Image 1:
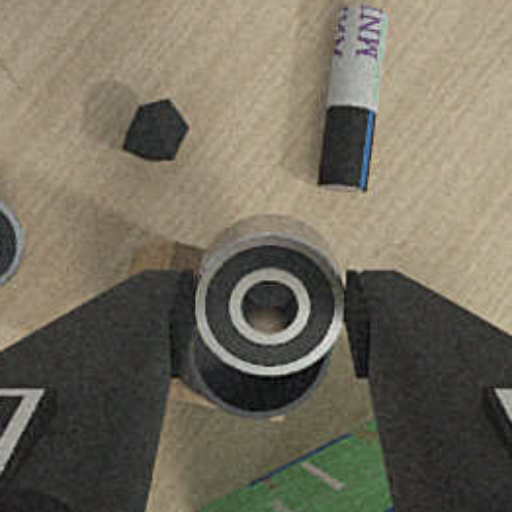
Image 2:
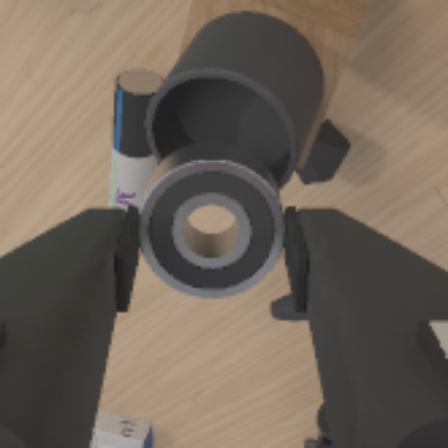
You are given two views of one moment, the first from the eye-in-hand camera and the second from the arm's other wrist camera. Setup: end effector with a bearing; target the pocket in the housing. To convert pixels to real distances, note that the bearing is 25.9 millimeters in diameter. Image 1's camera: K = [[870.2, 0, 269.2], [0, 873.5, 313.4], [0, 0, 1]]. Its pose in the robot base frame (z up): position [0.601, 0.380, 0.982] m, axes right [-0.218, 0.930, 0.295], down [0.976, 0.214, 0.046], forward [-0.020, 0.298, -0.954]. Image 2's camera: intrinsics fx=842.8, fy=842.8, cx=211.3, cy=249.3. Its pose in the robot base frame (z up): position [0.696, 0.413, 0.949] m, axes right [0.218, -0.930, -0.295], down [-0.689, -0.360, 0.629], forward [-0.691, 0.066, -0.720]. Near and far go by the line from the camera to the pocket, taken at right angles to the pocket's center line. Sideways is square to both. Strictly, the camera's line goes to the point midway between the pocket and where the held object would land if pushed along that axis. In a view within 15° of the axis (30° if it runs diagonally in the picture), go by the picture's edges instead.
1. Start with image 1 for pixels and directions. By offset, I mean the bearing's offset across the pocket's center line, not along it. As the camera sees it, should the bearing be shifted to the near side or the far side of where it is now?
the far side
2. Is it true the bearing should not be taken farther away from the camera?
No
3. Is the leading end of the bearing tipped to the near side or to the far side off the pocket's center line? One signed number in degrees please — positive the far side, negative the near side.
+13.8
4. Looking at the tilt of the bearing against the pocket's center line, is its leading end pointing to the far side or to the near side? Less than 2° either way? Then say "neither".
far side
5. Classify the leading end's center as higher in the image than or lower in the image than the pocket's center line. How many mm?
11.1 mm higher
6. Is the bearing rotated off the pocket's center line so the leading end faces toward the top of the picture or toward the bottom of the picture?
up
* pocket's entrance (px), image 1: (261, 342)
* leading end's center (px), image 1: (269, 282)
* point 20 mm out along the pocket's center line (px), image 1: (295, 351)
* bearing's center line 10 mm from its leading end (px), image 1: (269, 302)
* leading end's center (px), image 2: (211, 208)
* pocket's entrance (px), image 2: (220, 141)
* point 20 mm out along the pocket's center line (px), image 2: (185, 206)
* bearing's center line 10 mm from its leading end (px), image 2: (211, 227)
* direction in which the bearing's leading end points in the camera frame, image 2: [0.00, -0.37, 0.93]
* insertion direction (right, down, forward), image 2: [0.29, -0.63, 0.72]
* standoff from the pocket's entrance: 5.7 mm
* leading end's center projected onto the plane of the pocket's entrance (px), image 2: (220, 191)
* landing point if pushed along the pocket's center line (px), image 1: (260, 282)
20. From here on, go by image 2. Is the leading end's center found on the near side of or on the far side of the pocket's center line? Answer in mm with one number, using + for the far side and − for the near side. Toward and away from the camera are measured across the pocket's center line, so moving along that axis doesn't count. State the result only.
+10.4
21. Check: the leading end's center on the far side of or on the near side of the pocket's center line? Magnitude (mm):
10.4 mm to the far side
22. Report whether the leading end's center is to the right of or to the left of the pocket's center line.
right
